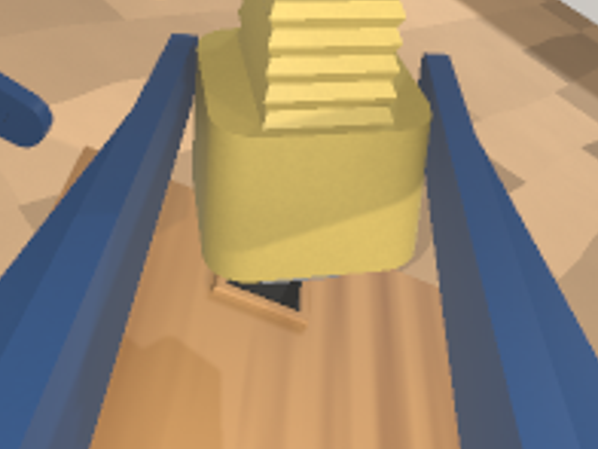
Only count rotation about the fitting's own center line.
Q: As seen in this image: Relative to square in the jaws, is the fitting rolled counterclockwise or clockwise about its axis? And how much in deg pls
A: 13.2° counterclockwise

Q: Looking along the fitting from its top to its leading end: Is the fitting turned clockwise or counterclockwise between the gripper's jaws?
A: counterclockwise
